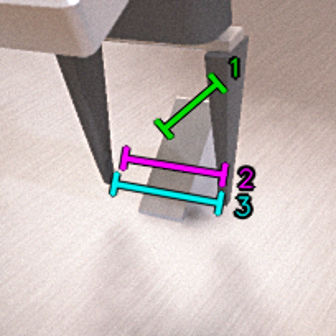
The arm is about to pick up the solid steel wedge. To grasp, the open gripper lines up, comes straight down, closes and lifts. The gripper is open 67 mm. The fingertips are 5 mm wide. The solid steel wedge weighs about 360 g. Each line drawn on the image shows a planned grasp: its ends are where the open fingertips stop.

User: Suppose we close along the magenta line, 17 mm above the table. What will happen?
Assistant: It's held firmly, and lifts cleanly.
